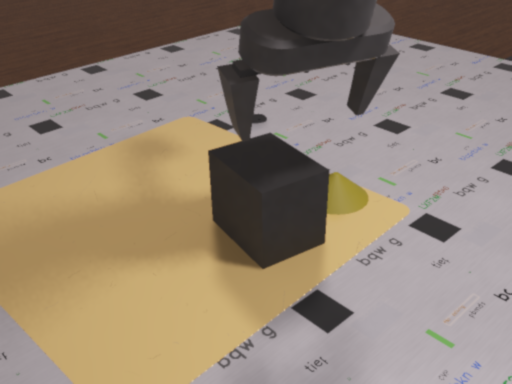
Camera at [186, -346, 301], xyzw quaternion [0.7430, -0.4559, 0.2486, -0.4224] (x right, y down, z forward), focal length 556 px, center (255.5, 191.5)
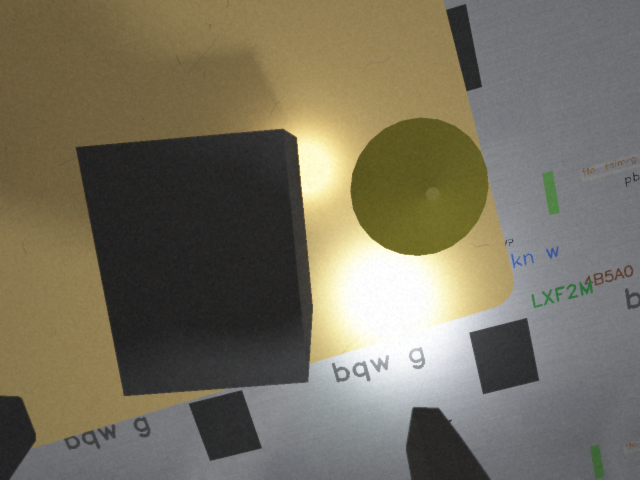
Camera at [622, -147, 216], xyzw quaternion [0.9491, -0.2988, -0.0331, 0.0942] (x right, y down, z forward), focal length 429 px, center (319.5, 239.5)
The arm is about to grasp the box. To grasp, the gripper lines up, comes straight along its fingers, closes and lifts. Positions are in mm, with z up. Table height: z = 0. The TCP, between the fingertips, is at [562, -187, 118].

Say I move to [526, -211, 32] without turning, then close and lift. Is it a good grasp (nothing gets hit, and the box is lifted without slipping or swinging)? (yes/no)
no

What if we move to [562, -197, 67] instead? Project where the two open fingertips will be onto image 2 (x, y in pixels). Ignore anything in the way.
[138, 353] and [396, 360]

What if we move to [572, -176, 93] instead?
[84, 322] and [400, 331]

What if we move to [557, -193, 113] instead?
[45, 428] and [401, 438]

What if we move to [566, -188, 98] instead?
[88, 370] and [411, 379]

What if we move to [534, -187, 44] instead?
[96, 346] and [320, 352]

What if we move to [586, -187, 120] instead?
[99, 368] and [493, 379]

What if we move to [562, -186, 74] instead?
[110, 340] and [383, 347]
